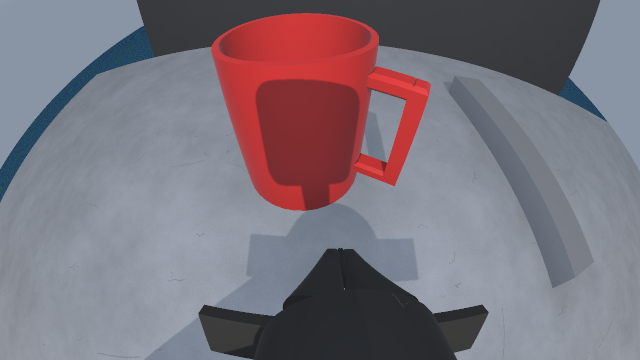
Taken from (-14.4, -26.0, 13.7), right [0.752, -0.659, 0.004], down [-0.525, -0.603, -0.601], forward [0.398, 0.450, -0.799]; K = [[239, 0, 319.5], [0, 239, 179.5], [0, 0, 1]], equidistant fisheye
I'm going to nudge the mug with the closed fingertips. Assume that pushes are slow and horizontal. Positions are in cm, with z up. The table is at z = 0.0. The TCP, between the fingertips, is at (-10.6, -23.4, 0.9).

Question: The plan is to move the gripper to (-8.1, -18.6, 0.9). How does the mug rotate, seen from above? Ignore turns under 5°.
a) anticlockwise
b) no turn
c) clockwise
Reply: b

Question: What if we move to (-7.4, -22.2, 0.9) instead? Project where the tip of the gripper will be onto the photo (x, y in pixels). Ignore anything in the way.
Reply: (363, 206)

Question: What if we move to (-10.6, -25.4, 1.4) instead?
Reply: (366, 275)
